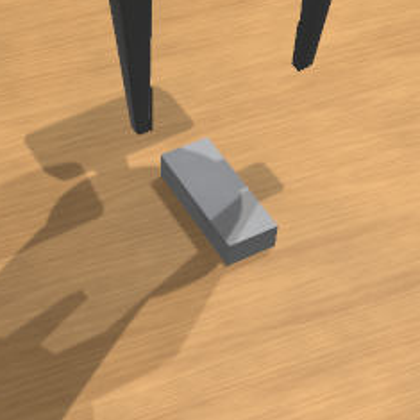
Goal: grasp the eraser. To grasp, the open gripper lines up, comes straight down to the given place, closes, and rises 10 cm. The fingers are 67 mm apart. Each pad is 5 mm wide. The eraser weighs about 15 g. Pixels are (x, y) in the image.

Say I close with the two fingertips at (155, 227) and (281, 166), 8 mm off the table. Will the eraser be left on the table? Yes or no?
No
